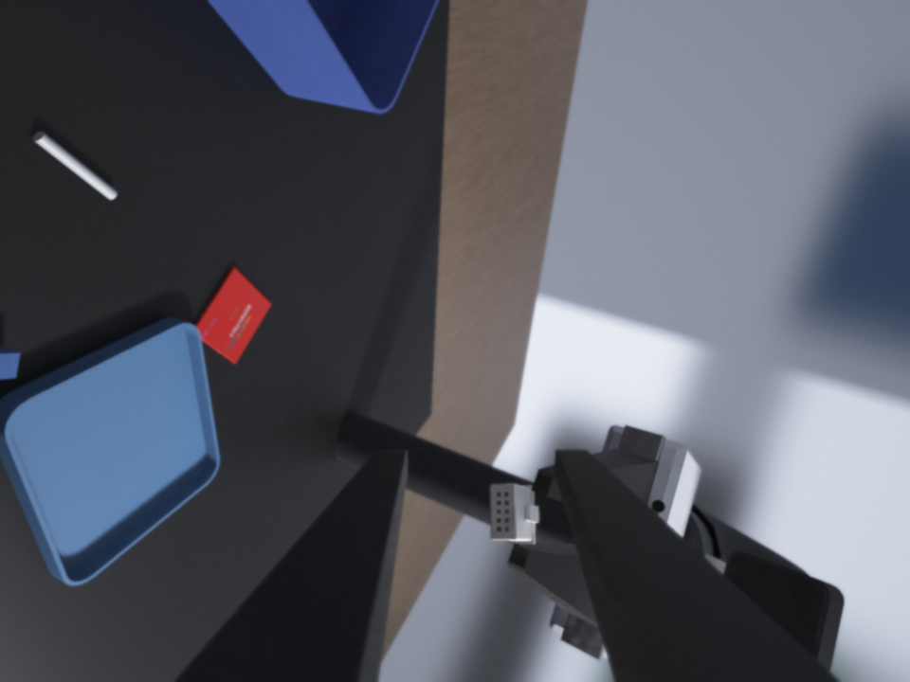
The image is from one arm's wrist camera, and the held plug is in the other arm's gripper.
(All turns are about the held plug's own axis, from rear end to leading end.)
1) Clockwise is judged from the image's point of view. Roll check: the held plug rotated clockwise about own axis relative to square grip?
no

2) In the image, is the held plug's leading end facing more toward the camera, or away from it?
toward
